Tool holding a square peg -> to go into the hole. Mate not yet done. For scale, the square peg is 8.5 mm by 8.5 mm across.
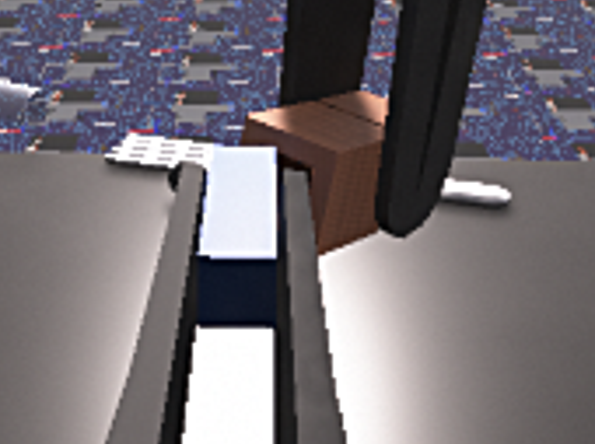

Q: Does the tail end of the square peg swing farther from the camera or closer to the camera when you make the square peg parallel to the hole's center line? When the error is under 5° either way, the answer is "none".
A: Farther
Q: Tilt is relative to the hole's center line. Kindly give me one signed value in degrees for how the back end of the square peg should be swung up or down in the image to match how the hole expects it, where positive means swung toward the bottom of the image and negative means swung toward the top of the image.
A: -19°
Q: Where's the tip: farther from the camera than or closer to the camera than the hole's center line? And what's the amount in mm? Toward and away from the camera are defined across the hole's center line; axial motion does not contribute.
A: Farther, 1.3 mm
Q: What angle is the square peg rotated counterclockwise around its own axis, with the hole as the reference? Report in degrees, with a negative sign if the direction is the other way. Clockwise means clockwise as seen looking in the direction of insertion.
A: 10
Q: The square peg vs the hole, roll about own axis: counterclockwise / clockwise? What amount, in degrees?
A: Counterclockwise, 10°
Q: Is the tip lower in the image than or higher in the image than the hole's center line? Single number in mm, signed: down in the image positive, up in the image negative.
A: -2.8
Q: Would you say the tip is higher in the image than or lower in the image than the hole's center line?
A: Higher
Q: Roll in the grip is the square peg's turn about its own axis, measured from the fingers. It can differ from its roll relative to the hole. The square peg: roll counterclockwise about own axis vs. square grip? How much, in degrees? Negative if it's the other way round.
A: 2
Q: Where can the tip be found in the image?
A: (243, 175)
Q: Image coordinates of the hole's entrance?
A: (279, 186)
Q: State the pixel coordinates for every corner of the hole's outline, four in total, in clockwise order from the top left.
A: (260, 146), (311, 168), (298, 226), (248, 203)
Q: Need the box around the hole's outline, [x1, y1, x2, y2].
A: [248, 146, 311, 226]
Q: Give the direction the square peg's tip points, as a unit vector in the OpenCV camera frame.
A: [0.01, -0.28, 0.96]
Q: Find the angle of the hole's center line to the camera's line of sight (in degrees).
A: 35°
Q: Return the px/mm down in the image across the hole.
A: 7.2
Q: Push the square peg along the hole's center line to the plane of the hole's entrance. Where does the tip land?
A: (266, 169)
